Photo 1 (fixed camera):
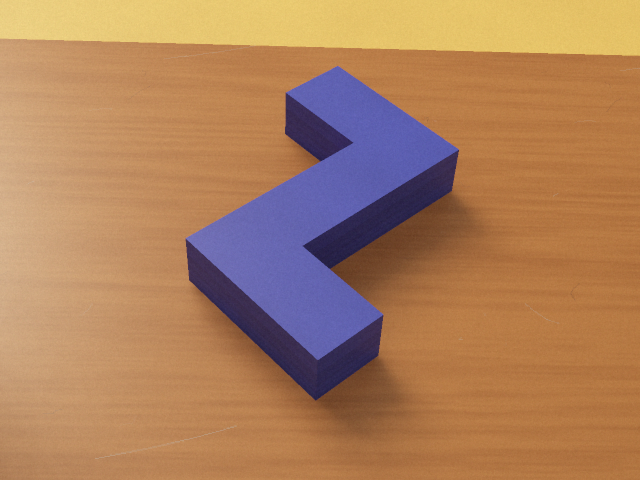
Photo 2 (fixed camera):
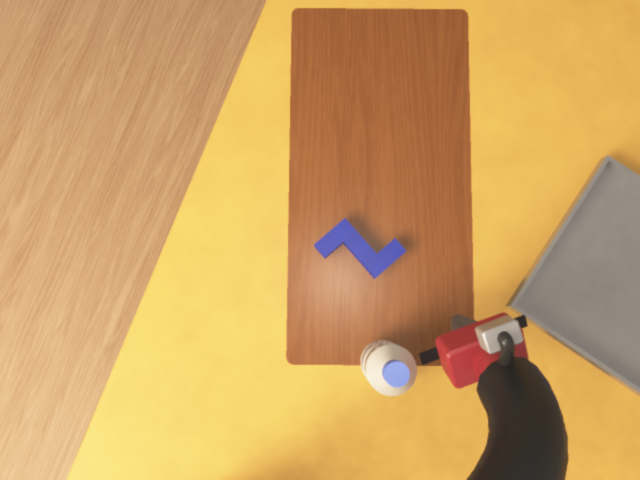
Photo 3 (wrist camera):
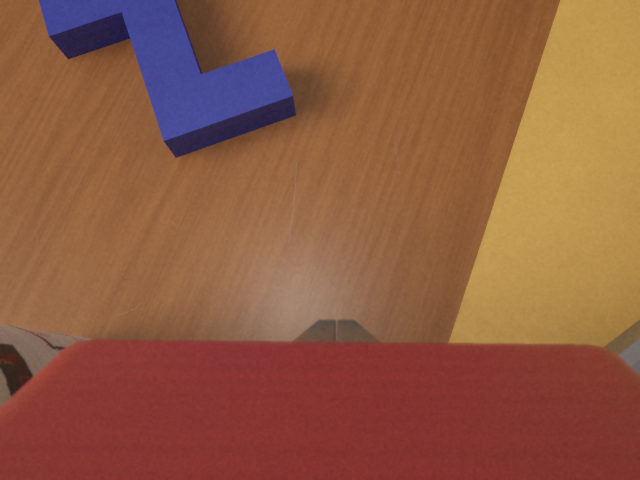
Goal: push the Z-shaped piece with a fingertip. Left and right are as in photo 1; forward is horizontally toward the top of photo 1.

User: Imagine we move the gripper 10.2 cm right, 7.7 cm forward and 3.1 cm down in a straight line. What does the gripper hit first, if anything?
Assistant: Nothing
